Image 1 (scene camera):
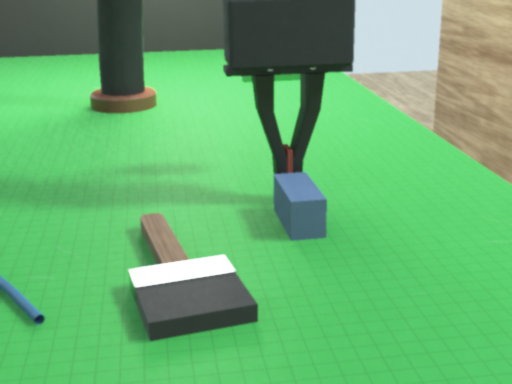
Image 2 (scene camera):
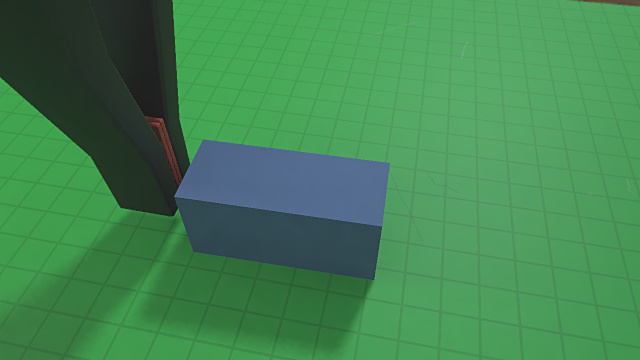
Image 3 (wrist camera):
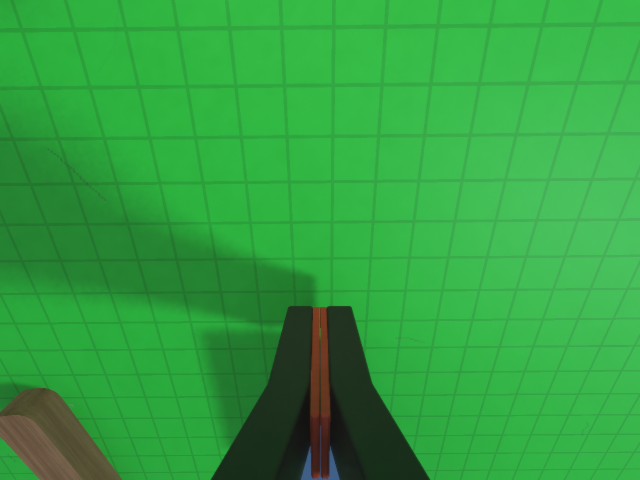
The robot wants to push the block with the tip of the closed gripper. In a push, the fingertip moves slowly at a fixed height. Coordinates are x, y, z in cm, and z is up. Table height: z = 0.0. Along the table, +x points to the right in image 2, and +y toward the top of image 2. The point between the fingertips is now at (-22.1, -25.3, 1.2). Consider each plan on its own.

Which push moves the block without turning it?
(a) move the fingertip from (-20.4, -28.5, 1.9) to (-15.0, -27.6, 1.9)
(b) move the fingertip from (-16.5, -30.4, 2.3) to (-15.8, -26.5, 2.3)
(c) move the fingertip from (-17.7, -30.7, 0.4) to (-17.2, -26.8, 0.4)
(c)

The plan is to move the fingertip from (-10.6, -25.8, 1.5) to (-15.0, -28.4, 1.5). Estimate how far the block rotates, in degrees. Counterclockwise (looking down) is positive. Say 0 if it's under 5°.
-16

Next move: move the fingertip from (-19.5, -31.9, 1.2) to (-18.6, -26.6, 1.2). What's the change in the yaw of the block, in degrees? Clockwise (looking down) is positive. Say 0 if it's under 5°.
22

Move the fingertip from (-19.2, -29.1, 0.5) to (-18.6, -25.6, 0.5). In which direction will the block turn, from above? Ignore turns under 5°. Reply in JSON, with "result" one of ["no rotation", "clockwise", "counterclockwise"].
{"result": "clockwise"}

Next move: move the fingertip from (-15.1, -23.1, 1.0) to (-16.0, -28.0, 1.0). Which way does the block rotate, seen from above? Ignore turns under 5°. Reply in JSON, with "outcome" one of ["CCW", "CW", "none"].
{"outcome": "CW"}

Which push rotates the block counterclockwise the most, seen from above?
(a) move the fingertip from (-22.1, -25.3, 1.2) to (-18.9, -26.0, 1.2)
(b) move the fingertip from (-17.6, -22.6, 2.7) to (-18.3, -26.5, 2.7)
(b)

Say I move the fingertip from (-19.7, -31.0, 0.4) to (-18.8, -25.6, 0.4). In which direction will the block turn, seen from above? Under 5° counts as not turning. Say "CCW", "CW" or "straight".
CW

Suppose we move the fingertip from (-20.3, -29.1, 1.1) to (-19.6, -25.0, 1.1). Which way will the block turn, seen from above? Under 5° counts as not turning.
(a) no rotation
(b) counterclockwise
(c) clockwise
c

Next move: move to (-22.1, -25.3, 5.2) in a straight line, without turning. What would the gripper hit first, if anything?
Nothing

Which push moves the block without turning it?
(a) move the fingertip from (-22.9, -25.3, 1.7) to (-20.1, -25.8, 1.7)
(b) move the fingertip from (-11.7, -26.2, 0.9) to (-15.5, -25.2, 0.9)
(a)
